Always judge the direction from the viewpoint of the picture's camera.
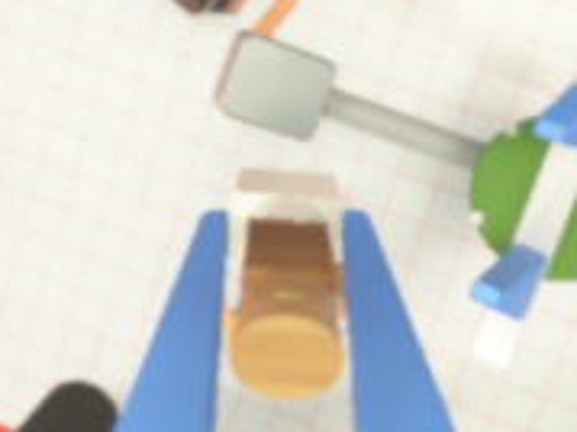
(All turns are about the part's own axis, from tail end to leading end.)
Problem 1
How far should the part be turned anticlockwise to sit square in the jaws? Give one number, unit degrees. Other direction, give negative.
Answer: 4.6

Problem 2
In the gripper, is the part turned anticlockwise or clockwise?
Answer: Clockwise
